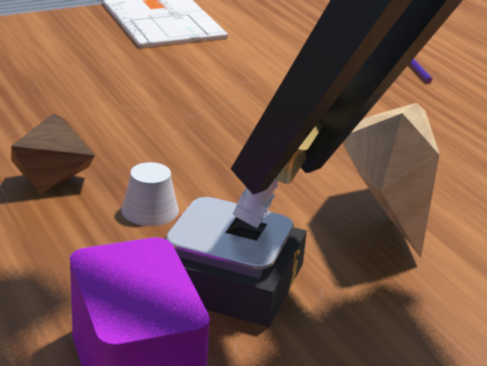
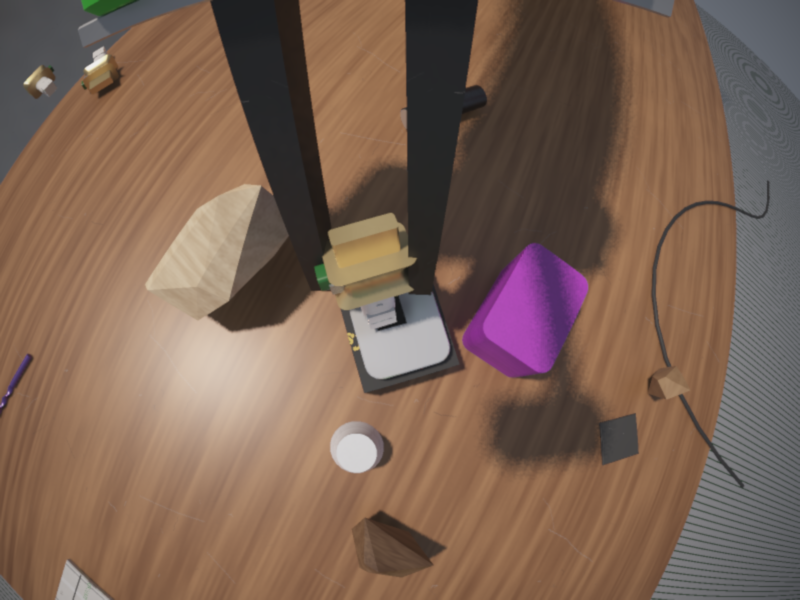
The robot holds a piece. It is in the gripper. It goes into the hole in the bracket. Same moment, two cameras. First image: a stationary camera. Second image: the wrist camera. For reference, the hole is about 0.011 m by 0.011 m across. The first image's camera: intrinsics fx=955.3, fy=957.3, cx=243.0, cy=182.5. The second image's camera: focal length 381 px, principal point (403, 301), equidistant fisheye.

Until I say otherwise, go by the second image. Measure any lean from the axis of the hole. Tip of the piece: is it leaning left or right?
Right.
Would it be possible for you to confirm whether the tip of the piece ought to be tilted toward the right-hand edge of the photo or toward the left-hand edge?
It ought to be tilted toward the left-hand edge.
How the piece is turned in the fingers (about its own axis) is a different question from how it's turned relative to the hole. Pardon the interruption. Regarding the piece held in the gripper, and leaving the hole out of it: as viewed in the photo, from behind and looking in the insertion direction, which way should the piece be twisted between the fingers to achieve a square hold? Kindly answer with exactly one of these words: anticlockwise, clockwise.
clockwise
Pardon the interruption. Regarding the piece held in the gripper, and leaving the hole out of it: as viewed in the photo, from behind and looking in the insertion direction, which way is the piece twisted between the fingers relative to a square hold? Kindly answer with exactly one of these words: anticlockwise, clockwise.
anticlockwise
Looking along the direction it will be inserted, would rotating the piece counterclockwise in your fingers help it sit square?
No
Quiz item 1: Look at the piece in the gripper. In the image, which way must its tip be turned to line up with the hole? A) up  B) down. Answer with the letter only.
A
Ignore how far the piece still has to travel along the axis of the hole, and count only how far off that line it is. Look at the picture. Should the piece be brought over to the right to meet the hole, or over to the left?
right
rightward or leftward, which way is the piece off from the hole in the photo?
leftward
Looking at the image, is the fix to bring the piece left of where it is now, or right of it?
The fix is to bring it right.
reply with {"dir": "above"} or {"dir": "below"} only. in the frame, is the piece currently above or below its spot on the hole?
{"dir": "below"}
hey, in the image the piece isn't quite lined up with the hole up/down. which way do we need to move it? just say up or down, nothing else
up
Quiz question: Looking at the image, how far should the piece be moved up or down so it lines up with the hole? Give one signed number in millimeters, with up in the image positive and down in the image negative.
+1.6 mm
